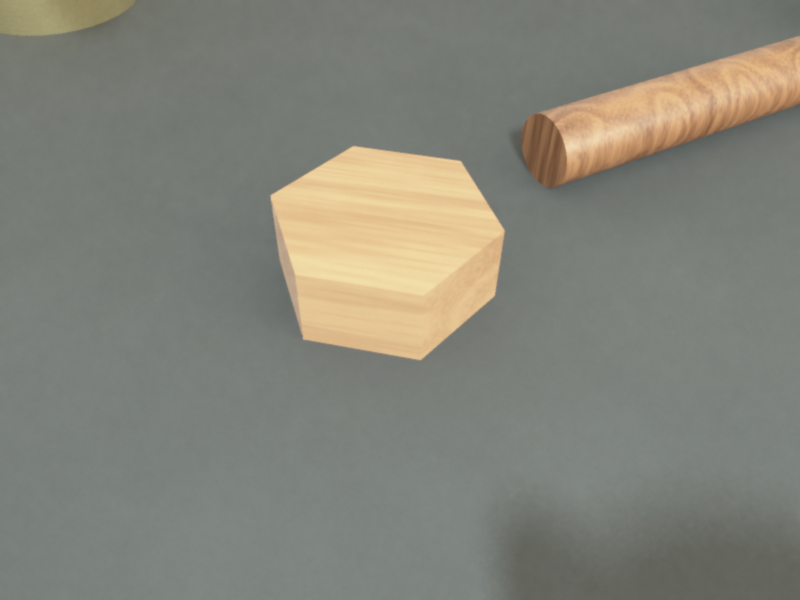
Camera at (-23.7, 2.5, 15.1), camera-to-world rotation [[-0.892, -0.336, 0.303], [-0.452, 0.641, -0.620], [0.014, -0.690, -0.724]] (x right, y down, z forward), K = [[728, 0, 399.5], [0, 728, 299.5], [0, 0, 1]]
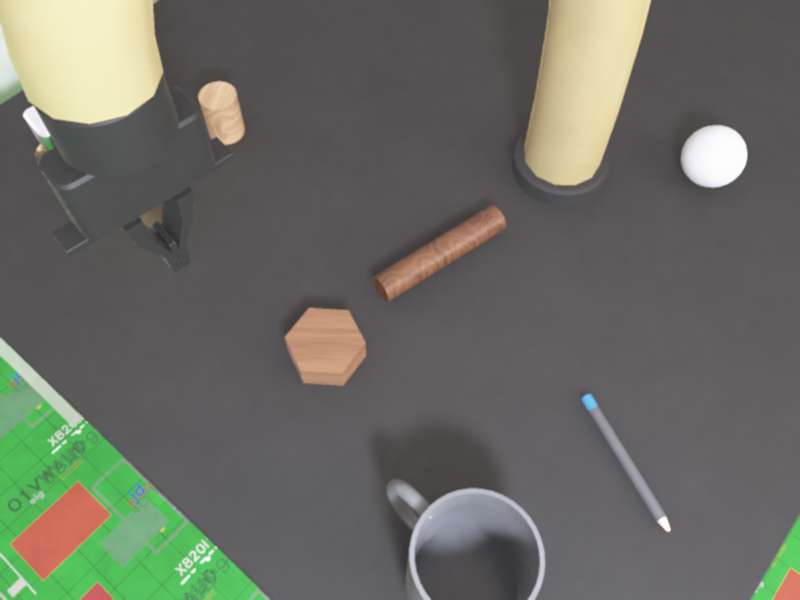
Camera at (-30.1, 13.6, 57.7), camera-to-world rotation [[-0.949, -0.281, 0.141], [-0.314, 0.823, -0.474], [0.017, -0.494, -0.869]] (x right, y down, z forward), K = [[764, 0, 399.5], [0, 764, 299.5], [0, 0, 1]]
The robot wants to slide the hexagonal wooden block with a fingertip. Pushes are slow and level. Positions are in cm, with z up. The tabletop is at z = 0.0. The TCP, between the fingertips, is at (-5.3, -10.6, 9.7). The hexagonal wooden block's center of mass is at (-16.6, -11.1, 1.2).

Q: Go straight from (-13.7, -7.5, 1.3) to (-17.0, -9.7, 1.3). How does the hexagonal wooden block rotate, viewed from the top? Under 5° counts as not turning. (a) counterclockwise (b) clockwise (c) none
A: a
